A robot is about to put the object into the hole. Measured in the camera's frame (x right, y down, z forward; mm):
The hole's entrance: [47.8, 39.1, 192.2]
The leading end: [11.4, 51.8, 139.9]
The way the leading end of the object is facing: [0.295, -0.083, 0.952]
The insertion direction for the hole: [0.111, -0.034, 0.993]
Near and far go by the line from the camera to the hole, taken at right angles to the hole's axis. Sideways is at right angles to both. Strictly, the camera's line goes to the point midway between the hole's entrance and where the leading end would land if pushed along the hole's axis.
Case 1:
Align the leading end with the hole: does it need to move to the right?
Yes

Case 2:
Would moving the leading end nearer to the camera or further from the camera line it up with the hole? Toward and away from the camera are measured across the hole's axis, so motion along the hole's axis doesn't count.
Nearer

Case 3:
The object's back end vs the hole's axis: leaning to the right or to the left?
Left
